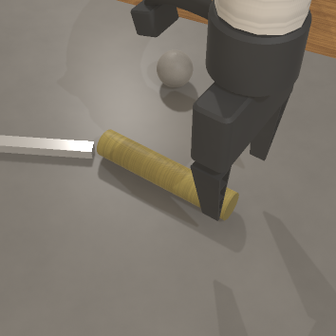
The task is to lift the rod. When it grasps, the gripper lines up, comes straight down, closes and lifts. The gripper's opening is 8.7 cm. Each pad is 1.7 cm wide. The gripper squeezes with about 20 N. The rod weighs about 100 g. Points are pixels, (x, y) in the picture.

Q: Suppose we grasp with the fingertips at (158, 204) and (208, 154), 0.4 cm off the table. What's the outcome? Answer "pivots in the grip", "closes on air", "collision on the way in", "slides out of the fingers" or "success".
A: success
